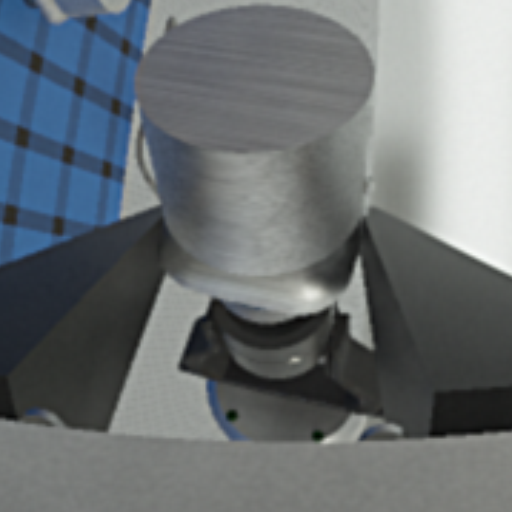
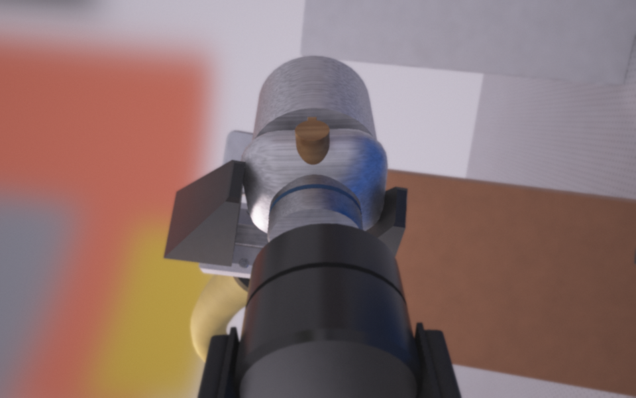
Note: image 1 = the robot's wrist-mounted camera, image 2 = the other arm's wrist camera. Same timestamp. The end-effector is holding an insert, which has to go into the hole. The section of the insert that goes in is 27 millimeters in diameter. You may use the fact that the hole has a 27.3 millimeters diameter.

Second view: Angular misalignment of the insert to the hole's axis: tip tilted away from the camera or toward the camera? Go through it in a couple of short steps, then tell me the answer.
Tip at (315, 241)
50 mm back along its center line: (314, 134)
If it were straight, that would be at (315, 151)
The difference has a component of 18.6 px toward the camera
At about 2.43 px/mm, that's 18.6 / 2.43 = 7.7 mm
Its tail end leans asin(7.7 / 50) = 9° that way, so its tip points away from the camera
Answer: away
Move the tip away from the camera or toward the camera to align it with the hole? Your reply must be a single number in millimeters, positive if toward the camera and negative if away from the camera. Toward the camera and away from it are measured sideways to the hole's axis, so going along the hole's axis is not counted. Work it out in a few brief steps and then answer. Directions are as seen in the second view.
The second view: tip at (315, 241), hole at (325, 281)
The first view: tip at (268, 279), hole at (271, 292)
Let g be the gap along the axis, d the offset away from the second view's camera, and s the offset to the right in the second view
s ≈ -2.3 mm
In the second view it looks 11.0 mm out along the axis: 0.72 g - 0.69 d - 0.01 s = 11.0
In the first view it looks 0.0 mm across the axis (right is positive): -0.42 d - 0.91 s = 0.0
Solving: g = 20.0 mm, d = 5.0 mm
Answer: +5.0
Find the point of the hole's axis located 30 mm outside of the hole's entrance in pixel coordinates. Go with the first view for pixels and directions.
(261, 242)
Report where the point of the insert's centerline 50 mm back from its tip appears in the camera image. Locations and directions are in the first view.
(258, 136)
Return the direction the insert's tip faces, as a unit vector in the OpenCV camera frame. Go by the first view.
[0.00, 0.74, 0.67]
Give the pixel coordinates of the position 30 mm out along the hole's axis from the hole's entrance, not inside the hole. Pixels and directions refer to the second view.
(323, 205)
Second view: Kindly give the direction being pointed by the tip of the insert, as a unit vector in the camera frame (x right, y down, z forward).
[0.01, 0.70, -0.71]
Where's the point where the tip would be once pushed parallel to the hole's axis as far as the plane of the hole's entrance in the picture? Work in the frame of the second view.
(315, 295)
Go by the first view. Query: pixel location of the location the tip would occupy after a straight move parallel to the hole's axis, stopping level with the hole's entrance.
(274, 309)
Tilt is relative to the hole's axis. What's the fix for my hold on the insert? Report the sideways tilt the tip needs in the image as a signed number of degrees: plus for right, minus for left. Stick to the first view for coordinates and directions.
4°
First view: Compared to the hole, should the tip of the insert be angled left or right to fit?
Right.
